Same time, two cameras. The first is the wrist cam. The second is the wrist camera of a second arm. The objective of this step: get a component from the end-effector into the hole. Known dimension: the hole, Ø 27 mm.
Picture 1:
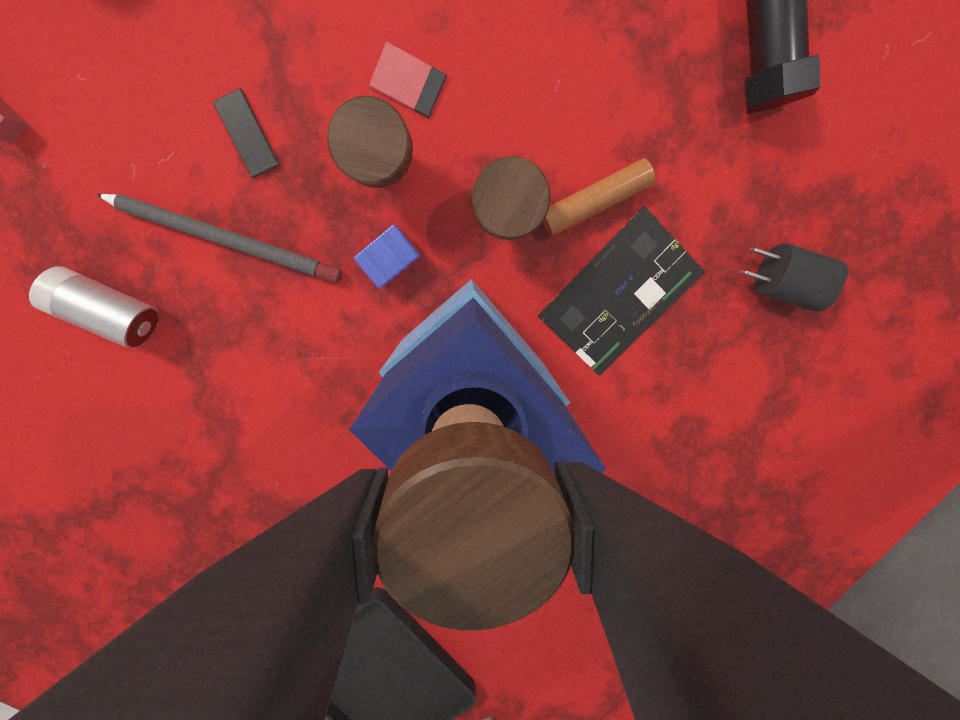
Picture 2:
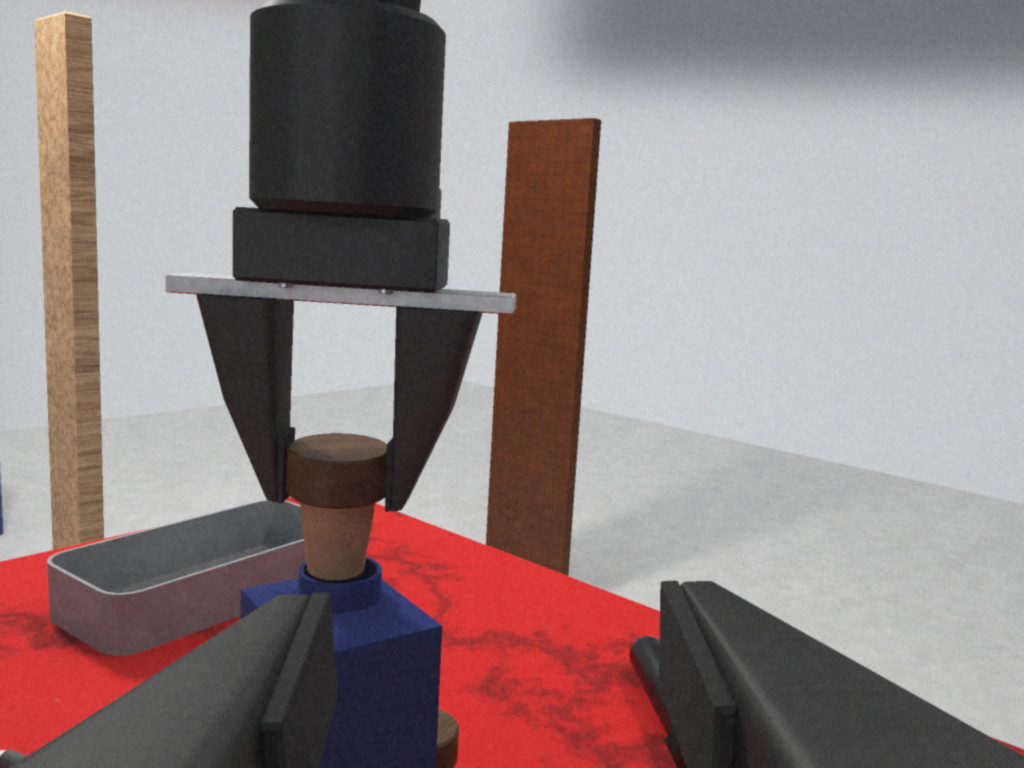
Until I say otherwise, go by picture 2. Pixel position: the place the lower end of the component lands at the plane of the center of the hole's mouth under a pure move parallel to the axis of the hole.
(335,569)
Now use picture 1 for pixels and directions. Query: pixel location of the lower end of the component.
(468,438)
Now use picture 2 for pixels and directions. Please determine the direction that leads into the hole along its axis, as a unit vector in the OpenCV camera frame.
[-0.06, 0.98, 0.17]
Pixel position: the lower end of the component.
(335,568)
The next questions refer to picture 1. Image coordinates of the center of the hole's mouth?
(473,433)
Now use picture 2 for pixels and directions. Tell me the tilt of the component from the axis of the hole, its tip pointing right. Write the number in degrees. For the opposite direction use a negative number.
-1
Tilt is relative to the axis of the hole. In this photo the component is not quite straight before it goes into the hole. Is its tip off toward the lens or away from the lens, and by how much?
Away from the lens, 2°
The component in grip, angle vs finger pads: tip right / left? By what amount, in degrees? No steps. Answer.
left, 1°
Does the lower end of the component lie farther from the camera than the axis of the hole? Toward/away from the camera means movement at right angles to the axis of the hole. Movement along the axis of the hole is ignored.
no
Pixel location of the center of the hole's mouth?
(340,568)
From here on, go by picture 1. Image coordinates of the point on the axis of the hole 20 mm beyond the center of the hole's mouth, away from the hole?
(475,467)
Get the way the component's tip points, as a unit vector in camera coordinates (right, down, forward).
[-0.05, -0.27, 0.96]
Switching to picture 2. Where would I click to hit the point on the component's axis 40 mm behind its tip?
(339,464)
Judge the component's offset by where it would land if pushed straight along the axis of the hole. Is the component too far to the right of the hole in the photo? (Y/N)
N
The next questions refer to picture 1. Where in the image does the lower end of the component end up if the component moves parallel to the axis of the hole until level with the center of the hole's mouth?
(468,438)
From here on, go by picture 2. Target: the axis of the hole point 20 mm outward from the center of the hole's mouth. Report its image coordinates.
(342,516)
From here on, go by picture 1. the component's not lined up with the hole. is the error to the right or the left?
to the left
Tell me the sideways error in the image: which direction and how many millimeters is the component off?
Left, 1.5 mm
